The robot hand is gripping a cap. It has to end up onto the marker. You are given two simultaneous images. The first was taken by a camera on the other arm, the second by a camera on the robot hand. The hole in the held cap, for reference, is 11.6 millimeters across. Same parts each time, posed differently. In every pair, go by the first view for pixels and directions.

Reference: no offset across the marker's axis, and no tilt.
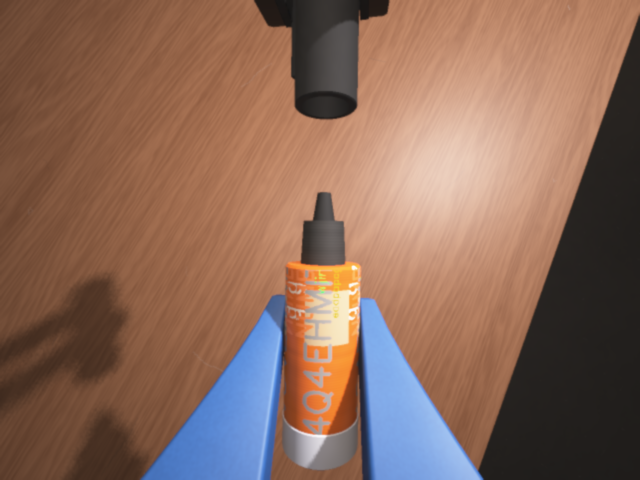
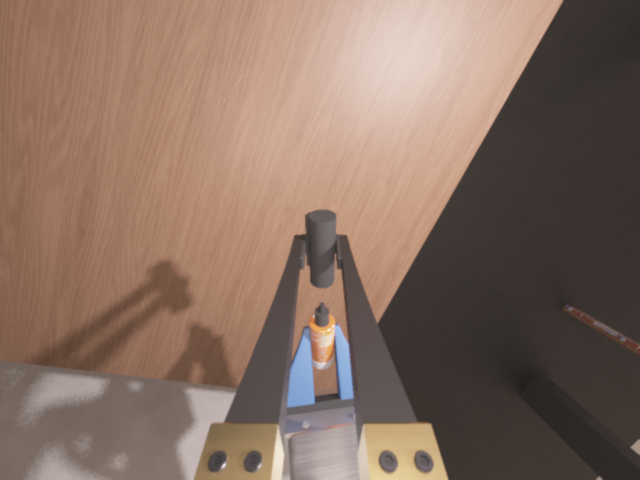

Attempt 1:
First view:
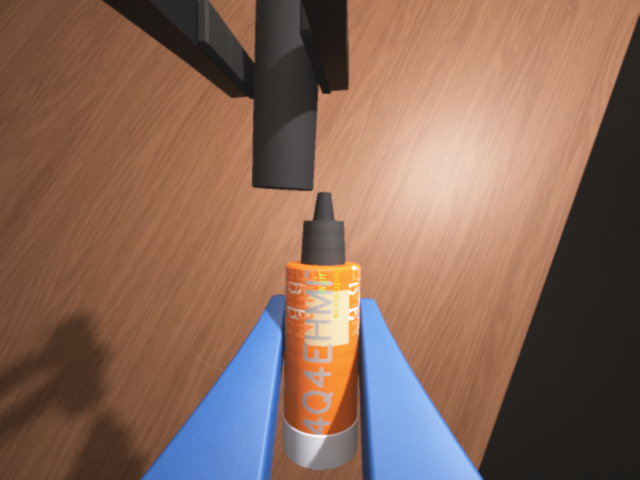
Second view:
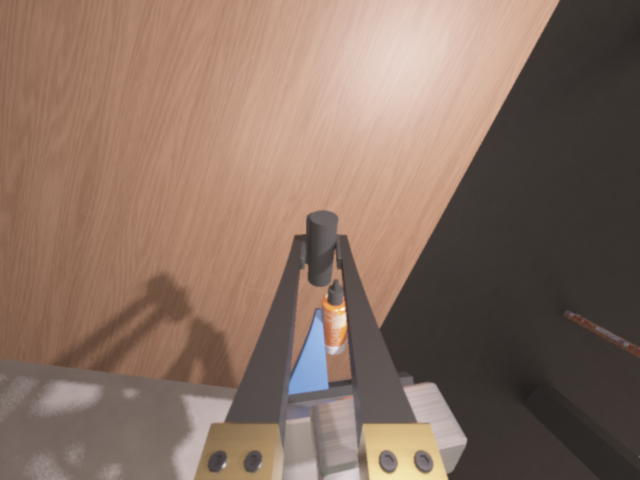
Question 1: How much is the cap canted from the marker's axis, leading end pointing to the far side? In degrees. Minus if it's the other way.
7.2
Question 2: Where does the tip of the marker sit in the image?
(324, 193)
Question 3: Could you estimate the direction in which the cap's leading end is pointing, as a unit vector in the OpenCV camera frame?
[-0.06, 0.99, 0.14]
